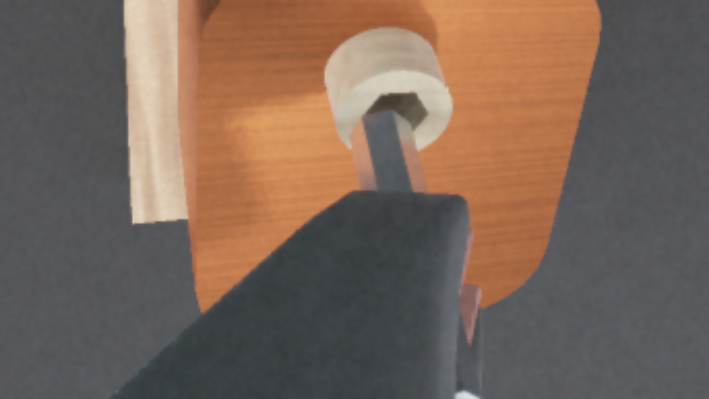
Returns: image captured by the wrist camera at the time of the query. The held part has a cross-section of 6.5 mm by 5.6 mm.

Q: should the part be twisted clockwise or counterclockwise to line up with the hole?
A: clockwise

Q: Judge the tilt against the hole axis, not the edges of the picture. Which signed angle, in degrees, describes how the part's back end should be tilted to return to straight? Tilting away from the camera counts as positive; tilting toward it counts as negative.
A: -6°

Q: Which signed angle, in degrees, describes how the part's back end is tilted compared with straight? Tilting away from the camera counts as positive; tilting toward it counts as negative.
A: +6°

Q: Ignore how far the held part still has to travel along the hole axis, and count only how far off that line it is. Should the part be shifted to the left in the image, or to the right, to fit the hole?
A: It should be shifted to the right.

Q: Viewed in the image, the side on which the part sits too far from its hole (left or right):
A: Left

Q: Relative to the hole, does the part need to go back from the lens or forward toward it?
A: Back from the lens, 1 mm.

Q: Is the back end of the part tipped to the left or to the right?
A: left

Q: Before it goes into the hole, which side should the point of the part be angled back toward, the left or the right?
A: It should be angled back toward the left.

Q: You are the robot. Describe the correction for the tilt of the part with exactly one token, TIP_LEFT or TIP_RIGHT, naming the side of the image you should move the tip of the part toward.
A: TIP_LEFT
